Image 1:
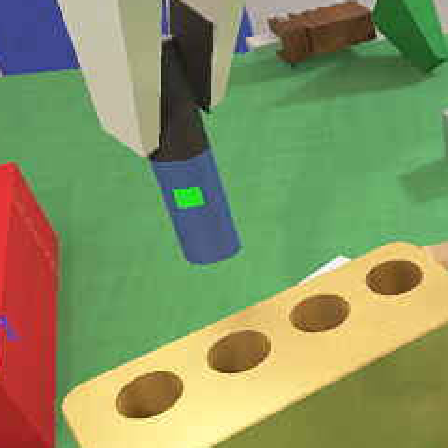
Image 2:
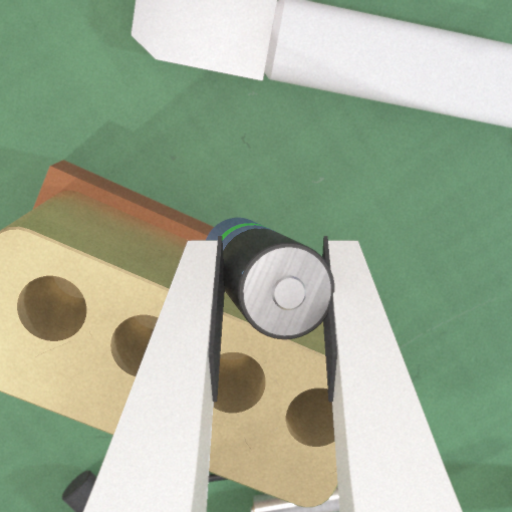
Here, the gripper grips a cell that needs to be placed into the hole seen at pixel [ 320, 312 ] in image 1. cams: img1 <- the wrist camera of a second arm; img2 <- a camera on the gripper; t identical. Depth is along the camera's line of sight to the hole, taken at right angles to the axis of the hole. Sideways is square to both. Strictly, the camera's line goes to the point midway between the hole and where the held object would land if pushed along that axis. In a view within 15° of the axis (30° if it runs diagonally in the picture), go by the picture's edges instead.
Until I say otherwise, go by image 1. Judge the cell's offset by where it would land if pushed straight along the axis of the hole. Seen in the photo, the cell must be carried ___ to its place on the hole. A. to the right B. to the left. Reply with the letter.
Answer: A

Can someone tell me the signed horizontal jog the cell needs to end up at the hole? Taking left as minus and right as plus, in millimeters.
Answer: +20.2 mm

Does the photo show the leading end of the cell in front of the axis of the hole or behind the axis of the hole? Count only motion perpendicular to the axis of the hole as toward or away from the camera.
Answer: Behind

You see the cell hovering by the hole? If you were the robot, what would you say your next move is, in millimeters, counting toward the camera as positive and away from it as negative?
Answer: +26.0 mm

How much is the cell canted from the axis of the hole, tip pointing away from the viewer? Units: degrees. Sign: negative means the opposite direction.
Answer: -9

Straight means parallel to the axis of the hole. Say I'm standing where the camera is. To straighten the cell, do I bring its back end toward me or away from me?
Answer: Toward
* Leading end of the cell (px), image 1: (213, 252)
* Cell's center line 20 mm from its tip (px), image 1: (188, 176)
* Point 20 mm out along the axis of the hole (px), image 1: (301, 245)
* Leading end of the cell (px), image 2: (237, 251)
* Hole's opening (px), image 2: (233, 382)
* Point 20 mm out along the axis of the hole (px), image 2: (234, 420)
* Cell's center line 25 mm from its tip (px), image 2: (257, 267)
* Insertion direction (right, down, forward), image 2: [-0.06, -0.26, 0.96]
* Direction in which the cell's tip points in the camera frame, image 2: [-0.19, -0.17, 0.97]
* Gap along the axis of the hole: 8.0 mm
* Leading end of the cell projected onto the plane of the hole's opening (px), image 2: (236, 243)
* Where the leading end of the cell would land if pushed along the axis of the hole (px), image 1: (223, 277)

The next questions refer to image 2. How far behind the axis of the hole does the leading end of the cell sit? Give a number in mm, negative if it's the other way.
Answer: -32.8
